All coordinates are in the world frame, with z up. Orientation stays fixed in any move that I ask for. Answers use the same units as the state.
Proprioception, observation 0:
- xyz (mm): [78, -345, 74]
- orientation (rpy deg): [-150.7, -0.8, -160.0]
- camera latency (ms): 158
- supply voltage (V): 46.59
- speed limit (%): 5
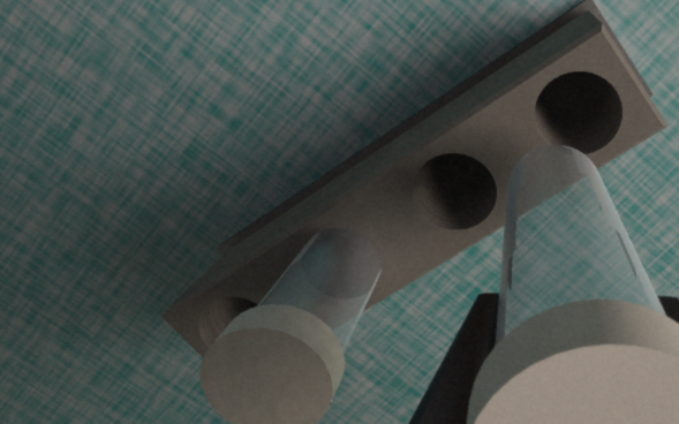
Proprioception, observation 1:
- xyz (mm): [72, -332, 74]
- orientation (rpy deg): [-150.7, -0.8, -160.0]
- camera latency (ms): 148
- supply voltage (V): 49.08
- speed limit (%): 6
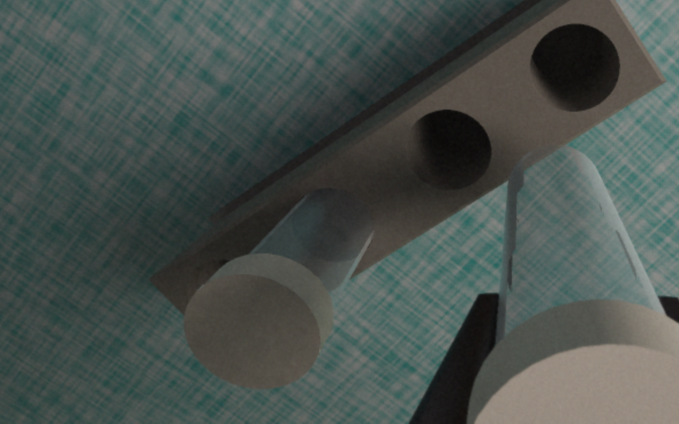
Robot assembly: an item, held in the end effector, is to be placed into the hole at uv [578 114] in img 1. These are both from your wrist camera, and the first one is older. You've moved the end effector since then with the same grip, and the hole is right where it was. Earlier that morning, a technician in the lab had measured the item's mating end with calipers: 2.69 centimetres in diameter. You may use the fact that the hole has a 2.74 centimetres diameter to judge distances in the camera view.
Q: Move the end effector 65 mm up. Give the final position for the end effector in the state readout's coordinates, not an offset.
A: [72, -332, 139]

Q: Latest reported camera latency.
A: 148 ms

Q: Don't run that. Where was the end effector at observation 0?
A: [78, -345, 74]
